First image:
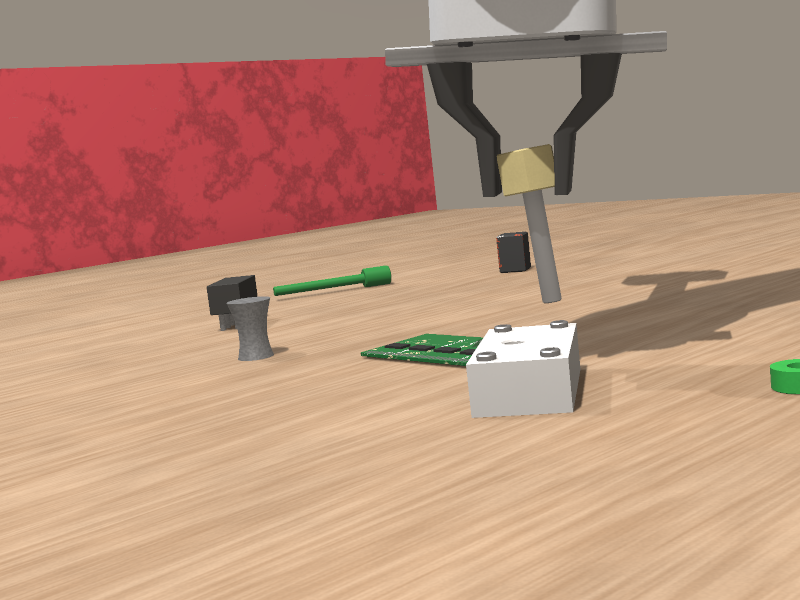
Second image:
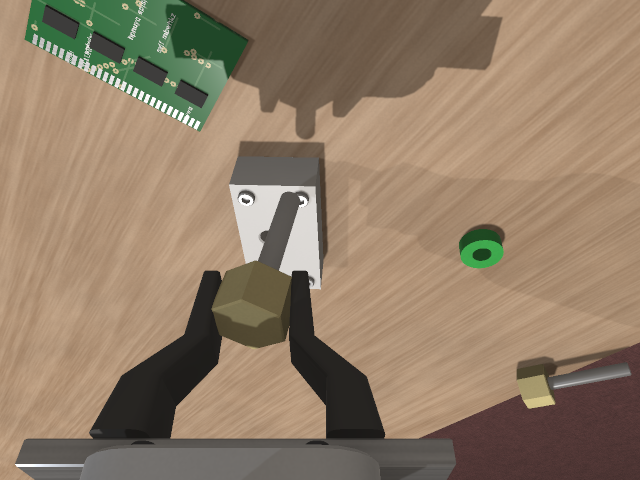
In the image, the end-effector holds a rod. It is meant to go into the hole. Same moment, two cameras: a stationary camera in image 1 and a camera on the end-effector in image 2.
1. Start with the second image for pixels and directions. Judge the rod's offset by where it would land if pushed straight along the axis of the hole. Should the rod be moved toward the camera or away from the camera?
away from the camera

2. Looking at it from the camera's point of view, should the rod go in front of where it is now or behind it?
behind

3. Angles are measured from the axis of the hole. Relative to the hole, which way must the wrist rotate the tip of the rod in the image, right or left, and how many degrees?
Left, 6 degrees

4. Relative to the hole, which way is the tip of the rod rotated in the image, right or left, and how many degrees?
Right, 6 degrees

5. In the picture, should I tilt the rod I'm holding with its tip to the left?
Yes

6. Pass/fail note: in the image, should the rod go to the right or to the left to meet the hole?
To the left

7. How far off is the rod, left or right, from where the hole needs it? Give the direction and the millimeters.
4.9 mm right
